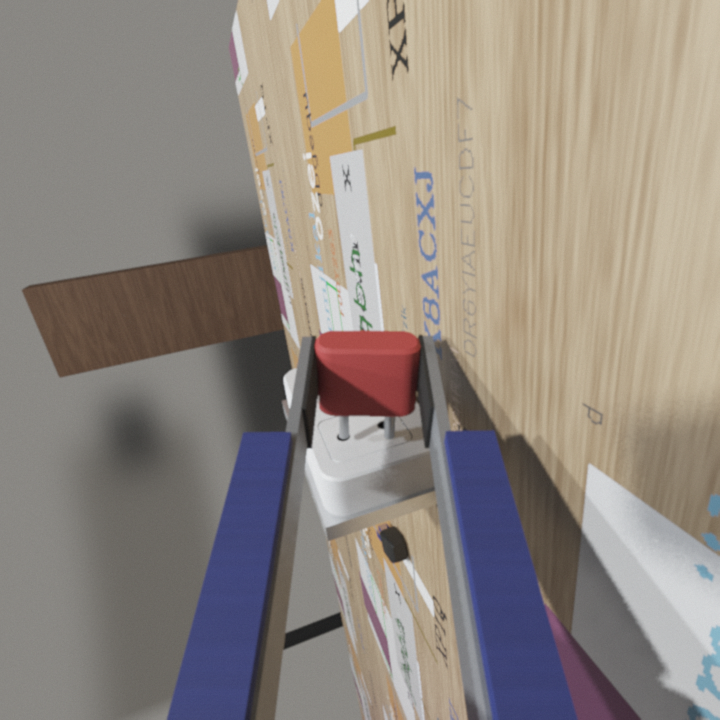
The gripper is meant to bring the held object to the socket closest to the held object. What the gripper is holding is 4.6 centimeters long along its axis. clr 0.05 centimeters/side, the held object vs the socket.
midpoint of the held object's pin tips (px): (366, 436)
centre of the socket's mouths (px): (363, 430)
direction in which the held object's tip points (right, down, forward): [0.00, 0.86, 0.51]
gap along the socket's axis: 3.6 mm
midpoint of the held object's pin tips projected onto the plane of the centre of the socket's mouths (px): (367, 443)

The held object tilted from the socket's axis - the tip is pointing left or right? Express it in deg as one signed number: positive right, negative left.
-4.2

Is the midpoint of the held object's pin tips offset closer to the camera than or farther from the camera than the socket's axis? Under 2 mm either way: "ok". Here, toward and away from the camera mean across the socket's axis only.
closer

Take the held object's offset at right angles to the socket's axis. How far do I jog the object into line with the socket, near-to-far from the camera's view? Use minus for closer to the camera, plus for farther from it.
+8.1 mm

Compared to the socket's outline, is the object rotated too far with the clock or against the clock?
with
